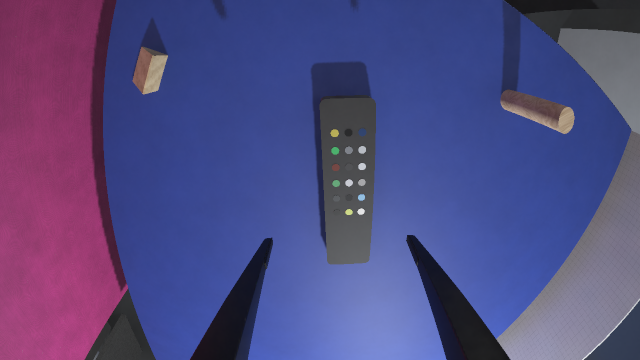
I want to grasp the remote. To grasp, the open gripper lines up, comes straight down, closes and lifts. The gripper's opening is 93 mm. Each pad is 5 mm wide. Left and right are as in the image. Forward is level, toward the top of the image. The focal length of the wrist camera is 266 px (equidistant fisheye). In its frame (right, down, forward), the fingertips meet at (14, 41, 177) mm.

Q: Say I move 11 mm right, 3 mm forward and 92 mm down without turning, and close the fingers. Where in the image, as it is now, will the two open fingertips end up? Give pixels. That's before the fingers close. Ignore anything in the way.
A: (299, 179) and (393, 178)

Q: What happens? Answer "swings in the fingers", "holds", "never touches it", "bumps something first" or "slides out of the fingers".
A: holds

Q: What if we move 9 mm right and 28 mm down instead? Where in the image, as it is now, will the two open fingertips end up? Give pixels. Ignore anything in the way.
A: (290, 218) and (408, 216)

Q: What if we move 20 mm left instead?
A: (245, 238) and (378, 238)

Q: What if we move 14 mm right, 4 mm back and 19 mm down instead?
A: (295, 229) and (416, 225)

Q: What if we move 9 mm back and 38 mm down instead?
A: (281, 221) and (393, 219)

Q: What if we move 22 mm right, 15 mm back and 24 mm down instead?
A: (307, 237) and (421, 233)

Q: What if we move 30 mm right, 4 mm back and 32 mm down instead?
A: (316, 220) and (429, 216)

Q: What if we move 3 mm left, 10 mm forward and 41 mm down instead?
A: (276, 198) and (391, 197)

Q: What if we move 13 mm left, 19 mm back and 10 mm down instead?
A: (260, 251) and (383, 249)
